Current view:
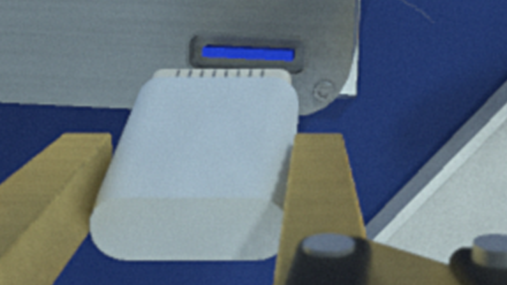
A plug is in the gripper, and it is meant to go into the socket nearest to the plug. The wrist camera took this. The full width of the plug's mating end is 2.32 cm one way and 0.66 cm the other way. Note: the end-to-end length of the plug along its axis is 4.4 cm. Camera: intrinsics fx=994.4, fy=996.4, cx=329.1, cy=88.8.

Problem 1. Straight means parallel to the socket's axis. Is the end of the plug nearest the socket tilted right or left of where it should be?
left
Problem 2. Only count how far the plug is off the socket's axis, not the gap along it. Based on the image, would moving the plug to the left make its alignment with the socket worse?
No
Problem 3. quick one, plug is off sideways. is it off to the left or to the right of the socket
to the right
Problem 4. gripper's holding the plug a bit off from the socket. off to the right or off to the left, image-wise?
to the right
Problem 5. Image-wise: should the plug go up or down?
Up
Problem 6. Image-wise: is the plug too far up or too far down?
Too far down
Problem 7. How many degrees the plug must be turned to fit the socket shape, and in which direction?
2° clockwise
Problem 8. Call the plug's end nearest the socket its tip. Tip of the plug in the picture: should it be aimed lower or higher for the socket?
lower
